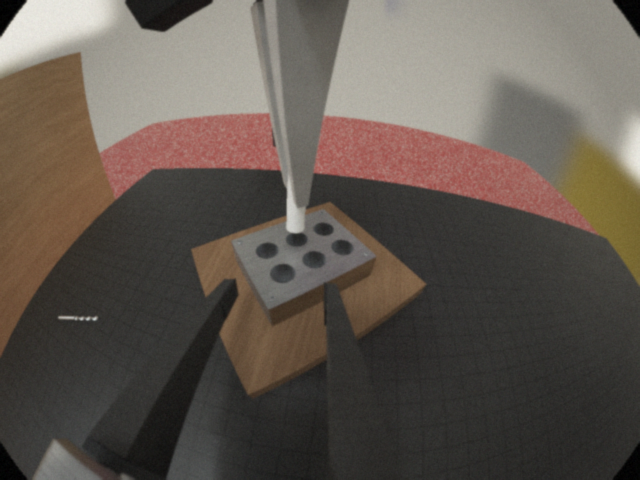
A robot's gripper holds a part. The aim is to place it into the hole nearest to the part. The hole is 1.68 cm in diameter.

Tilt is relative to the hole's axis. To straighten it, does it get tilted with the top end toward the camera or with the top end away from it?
Top toward

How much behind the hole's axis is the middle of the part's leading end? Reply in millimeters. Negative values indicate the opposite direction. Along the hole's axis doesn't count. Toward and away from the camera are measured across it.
3

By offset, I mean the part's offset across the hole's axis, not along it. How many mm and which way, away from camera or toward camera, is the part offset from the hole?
3 mm away from the camera.
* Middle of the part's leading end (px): (295, 228)
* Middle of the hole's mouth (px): (296, 239)
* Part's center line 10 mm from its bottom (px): (295, 216)
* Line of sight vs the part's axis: 60°
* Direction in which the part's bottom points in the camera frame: [-0.09, 0.84, 0.54]
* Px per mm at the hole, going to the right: 1.3
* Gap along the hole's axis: 8 mm
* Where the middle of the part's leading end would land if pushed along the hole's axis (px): (295, 236)
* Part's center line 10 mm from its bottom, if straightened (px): (295, 217)
